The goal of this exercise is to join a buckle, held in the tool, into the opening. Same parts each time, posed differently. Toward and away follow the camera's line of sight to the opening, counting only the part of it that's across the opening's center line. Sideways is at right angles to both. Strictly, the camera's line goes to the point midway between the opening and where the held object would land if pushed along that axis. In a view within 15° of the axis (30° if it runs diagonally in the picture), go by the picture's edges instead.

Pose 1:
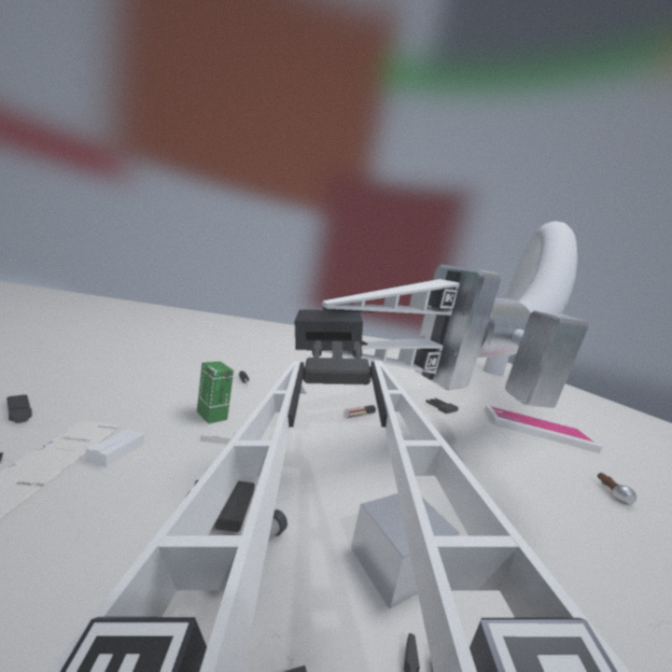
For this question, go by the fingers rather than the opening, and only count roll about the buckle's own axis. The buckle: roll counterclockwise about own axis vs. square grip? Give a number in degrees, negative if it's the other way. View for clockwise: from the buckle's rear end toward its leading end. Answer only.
-2
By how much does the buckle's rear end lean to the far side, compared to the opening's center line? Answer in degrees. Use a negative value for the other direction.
4
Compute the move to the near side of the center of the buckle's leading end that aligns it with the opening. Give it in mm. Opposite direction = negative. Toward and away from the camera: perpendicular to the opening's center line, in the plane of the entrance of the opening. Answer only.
-0.2
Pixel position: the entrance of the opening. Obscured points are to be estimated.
(328, 336)
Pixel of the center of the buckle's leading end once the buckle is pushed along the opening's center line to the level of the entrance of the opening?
(336, 336)
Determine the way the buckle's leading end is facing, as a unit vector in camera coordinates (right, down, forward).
[0.00, -0.41, 0.91]

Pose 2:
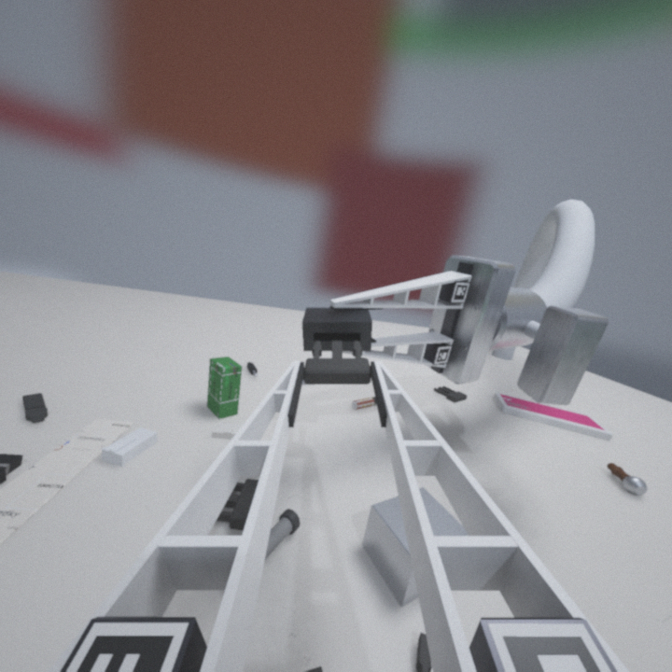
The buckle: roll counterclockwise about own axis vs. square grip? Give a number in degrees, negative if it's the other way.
0
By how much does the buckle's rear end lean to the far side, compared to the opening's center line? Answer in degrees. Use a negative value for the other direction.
0
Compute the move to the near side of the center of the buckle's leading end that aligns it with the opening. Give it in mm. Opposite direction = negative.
0.0
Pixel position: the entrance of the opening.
(337, 337)
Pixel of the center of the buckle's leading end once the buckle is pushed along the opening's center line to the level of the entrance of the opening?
(337, 337)
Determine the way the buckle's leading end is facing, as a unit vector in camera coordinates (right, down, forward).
[0.00, -0.41, 0.91]

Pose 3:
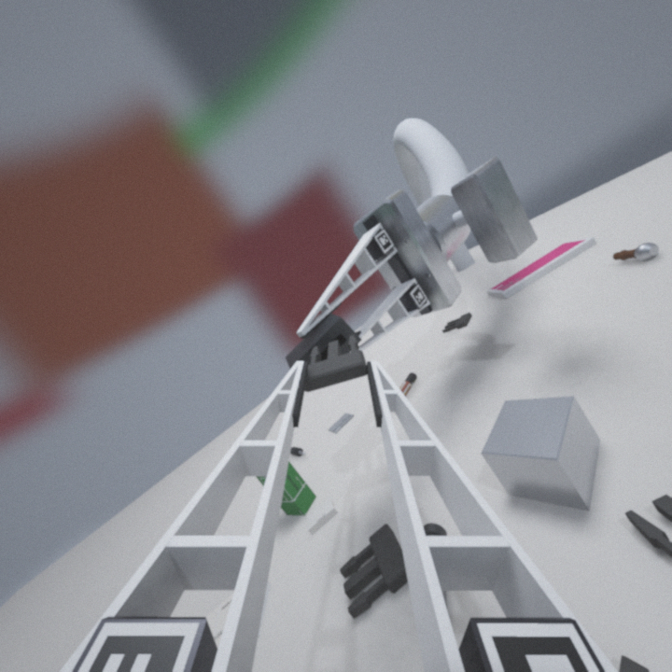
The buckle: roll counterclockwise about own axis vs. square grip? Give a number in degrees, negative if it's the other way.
19
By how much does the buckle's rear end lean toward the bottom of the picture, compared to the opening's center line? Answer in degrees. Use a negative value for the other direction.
14
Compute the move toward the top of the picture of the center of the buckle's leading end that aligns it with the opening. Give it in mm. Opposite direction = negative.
-6.4
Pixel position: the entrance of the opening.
(327, 353)
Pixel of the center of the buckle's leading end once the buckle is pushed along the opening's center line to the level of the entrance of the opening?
(332, 343)
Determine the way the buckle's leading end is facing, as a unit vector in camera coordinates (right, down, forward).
[0.00, -0.41, 0.91]

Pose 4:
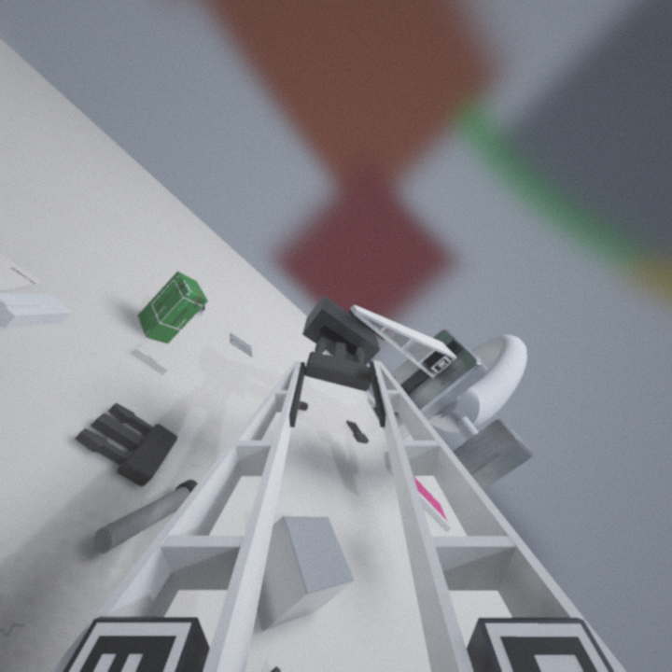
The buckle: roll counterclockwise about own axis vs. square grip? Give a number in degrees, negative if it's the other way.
-15
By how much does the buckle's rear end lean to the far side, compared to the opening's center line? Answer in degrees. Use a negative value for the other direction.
-2
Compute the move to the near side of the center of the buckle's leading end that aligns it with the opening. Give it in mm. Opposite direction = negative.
1.7
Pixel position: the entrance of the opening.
(341, 342)
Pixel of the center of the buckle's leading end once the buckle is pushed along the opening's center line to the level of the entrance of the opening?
(340, 345)
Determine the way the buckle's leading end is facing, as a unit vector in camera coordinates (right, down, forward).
[0.05, -0.38, 0.92]

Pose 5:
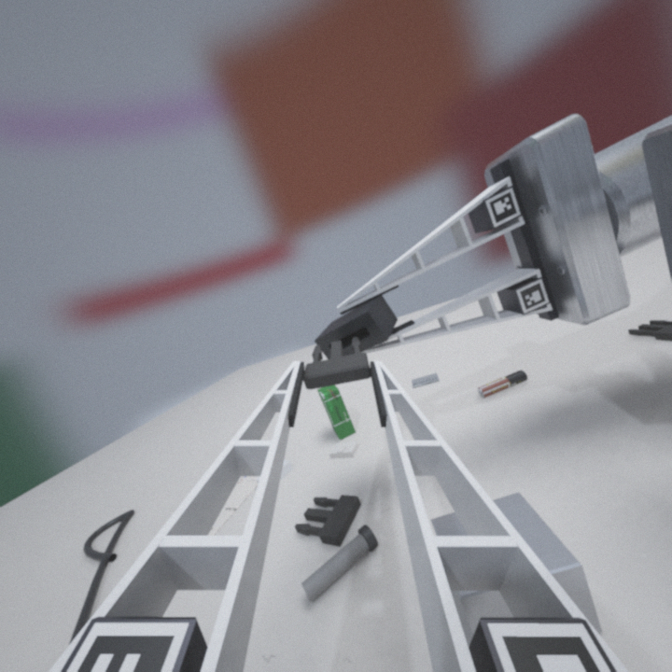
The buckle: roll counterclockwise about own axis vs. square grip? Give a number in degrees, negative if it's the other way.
13
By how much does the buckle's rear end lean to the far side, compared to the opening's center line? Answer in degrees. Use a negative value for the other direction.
-17
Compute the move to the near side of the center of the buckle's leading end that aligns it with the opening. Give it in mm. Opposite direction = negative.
3.7
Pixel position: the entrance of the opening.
(348, 340)
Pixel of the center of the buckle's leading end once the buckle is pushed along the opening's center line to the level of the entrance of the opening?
(340, 340)
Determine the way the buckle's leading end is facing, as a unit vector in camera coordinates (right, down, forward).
[0.00, -0.41, 0.91]

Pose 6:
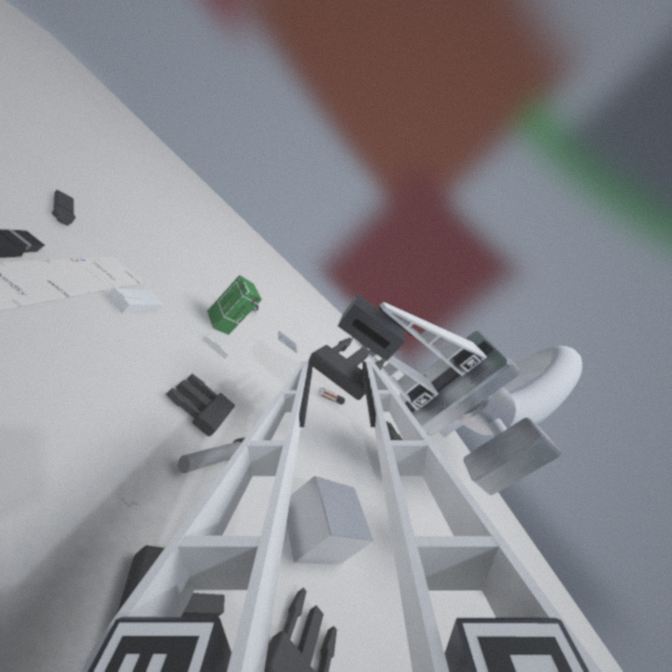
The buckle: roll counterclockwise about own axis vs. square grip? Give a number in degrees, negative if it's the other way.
-26
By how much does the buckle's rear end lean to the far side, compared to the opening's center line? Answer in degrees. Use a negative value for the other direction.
-2
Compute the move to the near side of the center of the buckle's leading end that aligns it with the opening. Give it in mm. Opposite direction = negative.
-1.2
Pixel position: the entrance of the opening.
(370, 333)
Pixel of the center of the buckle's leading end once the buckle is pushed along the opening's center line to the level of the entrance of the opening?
(368, 331)
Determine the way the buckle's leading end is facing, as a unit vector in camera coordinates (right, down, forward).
[0.49, -0.27, 0.83]

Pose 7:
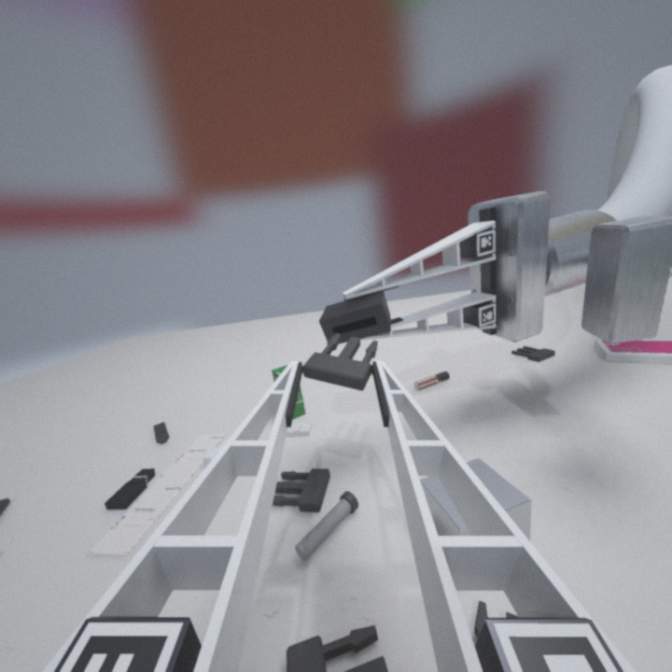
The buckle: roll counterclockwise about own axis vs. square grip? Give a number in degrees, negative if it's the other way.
2
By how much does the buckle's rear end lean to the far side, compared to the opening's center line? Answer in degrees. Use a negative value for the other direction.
7
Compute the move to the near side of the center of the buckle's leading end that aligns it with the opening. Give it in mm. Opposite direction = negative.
-1.8
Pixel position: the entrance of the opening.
(354, 326)
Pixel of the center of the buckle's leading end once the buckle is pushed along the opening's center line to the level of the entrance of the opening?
(359, 324)
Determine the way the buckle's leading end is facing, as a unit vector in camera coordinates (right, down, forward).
[0.38, -0.49, 0.78]

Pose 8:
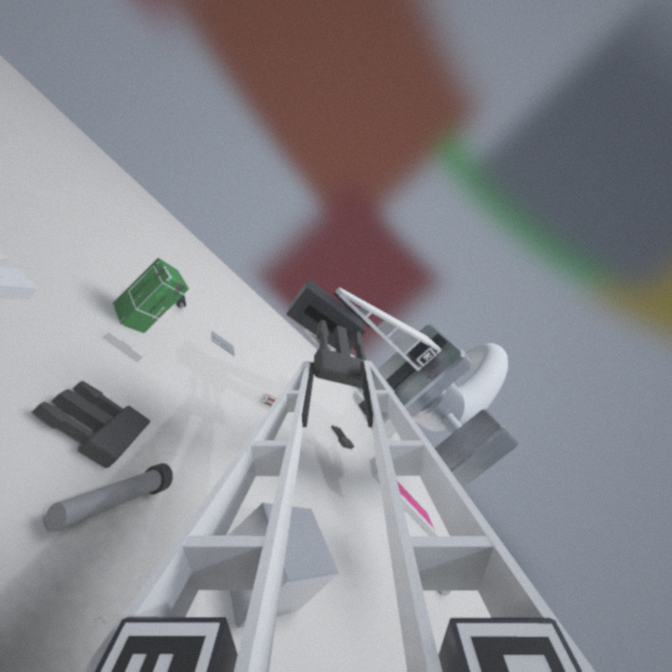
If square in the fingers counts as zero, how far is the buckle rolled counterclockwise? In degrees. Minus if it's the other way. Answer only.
-28
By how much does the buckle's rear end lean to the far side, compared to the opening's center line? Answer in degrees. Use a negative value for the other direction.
24
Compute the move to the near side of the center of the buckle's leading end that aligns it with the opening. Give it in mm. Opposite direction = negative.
3.0
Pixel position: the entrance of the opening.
(326, 323)
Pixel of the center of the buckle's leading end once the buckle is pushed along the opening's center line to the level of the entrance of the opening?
(339, 326)
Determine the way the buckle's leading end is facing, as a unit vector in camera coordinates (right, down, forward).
[-0.09, -0.70, 0.71]
